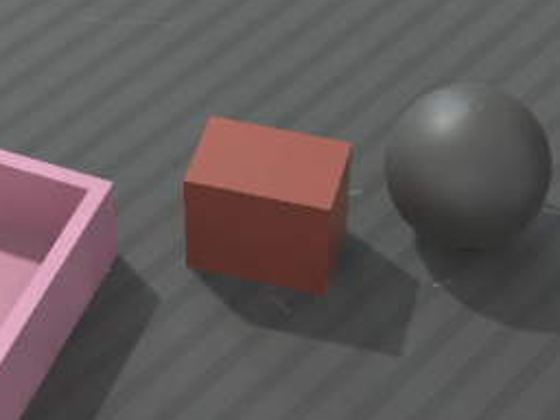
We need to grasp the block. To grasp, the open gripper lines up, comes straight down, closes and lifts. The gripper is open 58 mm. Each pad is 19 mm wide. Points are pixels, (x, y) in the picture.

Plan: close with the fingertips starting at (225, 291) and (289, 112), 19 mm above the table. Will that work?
Yes.
